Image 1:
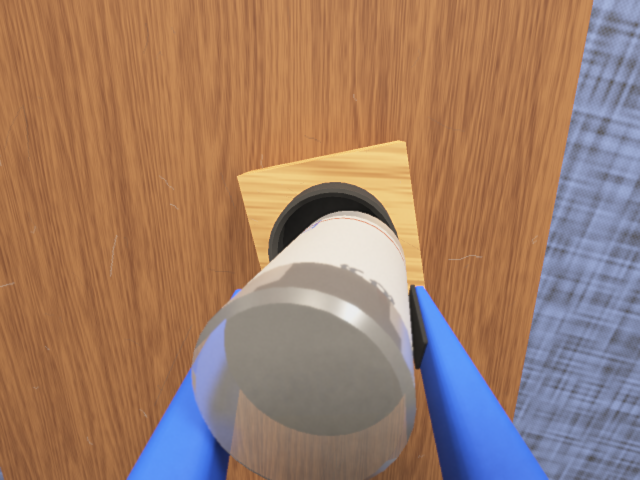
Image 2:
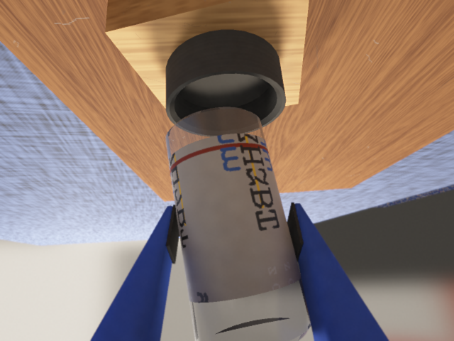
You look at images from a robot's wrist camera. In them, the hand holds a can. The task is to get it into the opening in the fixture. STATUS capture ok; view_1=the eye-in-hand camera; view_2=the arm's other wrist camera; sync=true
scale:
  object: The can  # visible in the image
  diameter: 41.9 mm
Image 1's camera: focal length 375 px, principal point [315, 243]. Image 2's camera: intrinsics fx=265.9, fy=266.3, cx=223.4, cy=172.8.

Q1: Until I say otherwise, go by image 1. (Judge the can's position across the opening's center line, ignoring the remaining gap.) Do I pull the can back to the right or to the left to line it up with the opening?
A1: left

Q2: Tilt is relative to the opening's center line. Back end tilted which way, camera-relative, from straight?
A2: Toward the camera.

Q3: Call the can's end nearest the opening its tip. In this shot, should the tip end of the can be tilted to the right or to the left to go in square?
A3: It should be tilted to the left.
